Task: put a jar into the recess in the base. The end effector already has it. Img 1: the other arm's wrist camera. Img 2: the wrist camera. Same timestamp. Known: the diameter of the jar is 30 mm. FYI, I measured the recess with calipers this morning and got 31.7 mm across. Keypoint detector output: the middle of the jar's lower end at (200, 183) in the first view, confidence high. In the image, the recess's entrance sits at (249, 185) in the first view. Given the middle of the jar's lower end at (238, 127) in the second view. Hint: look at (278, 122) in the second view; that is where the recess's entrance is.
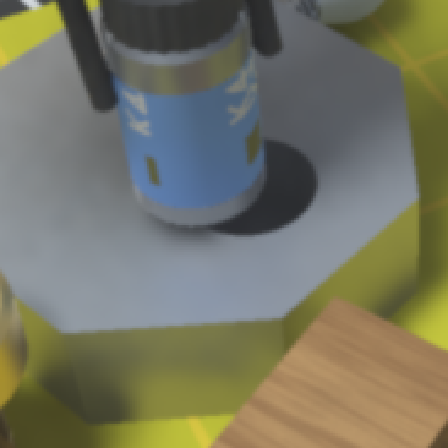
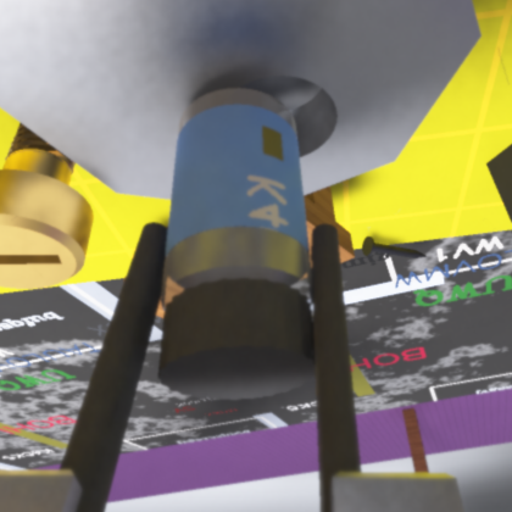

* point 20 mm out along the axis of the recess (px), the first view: (242, 122)
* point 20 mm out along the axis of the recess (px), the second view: (283, 180)
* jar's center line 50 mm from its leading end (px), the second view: (238, 307)
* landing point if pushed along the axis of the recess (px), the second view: (237, 118)
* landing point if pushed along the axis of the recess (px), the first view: (202, 192)
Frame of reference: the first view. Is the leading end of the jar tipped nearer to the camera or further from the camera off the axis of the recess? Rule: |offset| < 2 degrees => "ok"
ok
